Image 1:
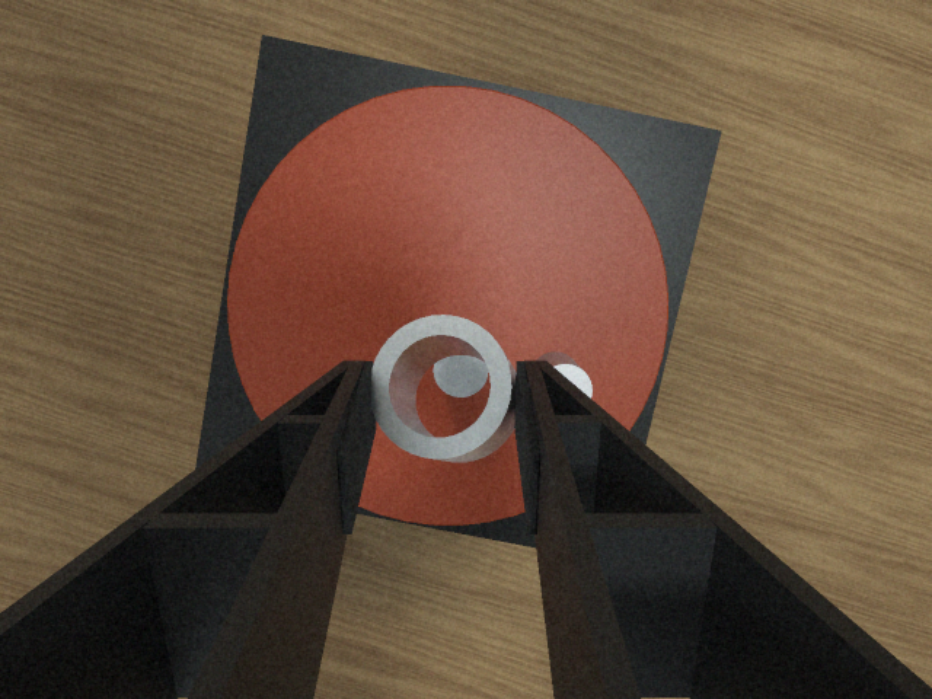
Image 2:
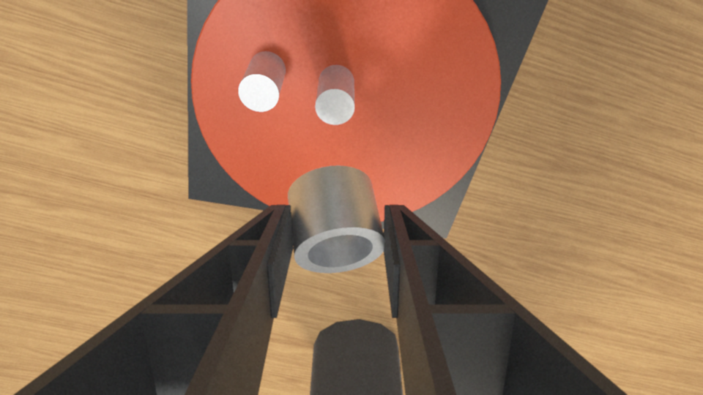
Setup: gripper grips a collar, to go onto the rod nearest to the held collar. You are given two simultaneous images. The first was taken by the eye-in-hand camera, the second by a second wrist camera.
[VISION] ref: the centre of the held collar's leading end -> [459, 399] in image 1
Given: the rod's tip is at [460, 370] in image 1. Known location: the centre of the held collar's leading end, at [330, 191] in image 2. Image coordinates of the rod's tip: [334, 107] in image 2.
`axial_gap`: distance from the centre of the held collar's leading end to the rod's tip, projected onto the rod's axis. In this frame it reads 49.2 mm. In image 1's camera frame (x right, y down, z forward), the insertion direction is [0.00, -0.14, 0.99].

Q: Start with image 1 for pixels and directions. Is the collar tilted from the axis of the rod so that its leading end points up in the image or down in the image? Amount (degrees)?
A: down, 18°

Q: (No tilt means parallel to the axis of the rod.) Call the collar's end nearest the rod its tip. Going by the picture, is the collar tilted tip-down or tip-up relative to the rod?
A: tip-down

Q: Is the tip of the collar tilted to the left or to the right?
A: The tip is tilted to the right.

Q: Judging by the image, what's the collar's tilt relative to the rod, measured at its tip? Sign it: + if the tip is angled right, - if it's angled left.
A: 9°

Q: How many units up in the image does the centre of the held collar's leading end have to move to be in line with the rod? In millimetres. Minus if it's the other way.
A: -3
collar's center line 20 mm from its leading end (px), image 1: [439, 385]
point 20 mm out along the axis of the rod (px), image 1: [460, 384]
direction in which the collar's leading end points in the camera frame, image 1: [0.16, 0.18, 0.97]
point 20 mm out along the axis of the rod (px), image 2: [333, 134]
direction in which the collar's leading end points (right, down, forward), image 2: [-0.16, -0.81, 0.56]
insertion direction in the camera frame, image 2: [0.00, -0.60, 0.80]
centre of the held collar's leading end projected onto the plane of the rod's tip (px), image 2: [334, 113]
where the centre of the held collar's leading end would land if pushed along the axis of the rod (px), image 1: [461, 360]

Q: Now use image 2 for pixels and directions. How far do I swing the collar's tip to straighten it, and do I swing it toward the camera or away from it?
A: 18°, away from the camera

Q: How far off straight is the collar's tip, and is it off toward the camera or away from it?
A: 18°, toward the camera
